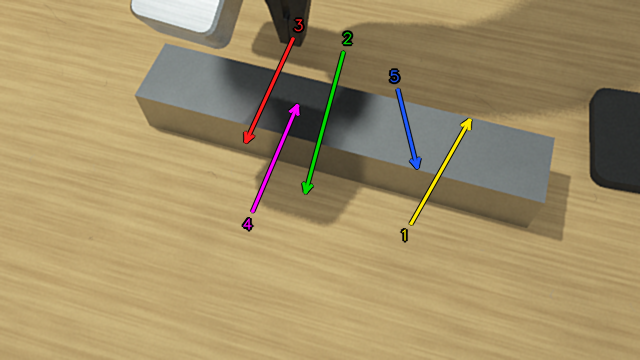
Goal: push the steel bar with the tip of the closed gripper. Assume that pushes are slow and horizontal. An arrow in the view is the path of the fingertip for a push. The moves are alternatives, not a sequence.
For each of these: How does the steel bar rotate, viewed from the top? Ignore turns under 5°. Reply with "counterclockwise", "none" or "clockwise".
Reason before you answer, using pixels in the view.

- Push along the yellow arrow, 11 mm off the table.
Center of mass: (337, 131)
Path: (411, 223) to (469, 120)
Looking along the push, its line passes 63 mm right of the center of mass.
Pushing on the right turns it counterclockwise.
Answer: counterclockwise

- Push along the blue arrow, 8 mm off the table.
Center of mass: (337, 131)
Path: (397, 89) to (417, 167)
Looking along the push, its line passes 43 mm left of the center of mass.
Pushing on the left turns it clockwise.
Answer: clockwise

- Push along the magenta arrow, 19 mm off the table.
Center of mass: (337, 131)
Path: (252, 211) to (297, 105)
Looking along the push, its line passes 28 mm left of the center of mass.
Pushing on the left turns it clockwise.
Answer: clockwise
